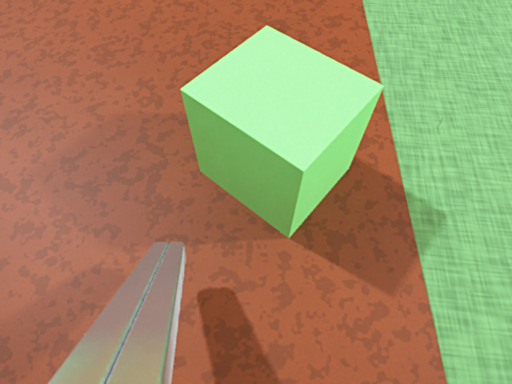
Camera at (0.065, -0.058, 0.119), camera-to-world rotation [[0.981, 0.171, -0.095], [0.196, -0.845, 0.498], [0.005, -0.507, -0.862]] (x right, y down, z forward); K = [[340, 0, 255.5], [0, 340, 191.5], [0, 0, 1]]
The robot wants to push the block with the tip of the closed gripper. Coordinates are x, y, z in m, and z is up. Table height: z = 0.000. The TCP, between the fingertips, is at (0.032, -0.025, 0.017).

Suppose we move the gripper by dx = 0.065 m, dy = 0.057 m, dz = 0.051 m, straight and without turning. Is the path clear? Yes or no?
No

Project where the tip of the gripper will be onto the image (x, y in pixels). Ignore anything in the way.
(446, 14)

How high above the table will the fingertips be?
0.068 m

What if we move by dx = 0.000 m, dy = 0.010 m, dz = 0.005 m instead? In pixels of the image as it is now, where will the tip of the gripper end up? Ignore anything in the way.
(177, 213)

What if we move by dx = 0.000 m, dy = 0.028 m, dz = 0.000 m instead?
(196, 175)
